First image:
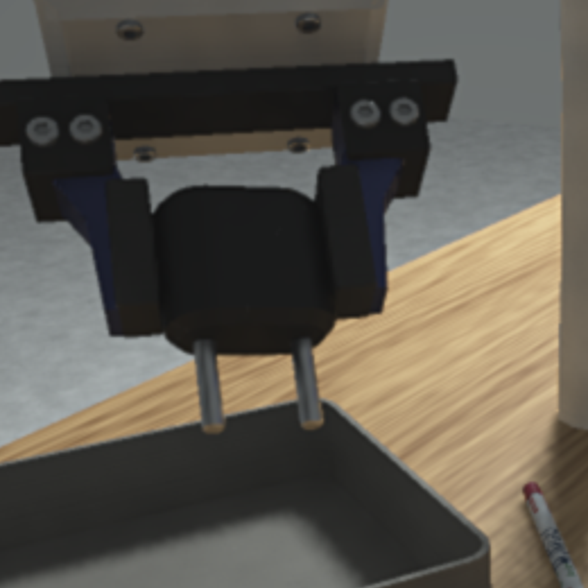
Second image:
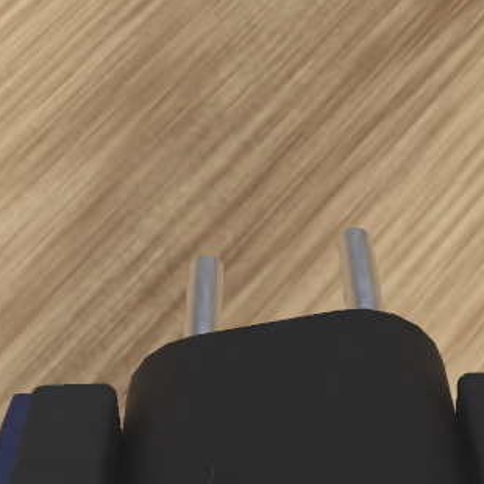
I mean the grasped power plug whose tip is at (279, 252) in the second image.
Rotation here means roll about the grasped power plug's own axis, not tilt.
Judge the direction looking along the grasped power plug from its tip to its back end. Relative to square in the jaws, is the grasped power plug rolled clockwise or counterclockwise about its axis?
clockwise

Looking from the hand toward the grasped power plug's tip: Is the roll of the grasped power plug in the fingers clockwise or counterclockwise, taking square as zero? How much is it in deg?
counterclockwise, 10.6 degrees

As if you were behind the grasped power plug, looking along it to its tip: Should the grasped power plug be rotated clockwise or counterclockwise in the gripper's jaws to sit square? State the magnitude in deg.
clockwise, 10.6 degrees

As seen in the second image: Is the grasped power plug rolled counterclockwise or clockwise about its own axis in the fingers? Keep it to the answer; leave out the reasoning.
counterclockwise
